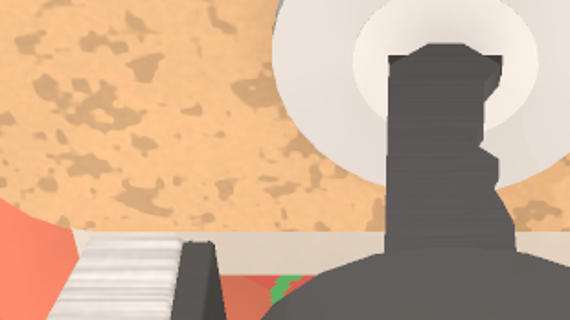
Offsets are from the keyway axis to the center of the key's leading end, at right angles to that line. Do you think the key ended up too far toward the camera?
Yes
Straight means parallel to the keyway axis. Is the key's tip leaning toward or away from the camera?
It's leaning away from the camera.
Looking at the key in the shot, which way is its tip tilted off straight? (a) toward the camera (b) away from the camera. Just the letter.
b
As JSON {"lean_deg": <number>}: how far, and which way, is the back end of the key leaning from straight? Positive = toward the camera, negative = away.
{"lean_deg": 2}
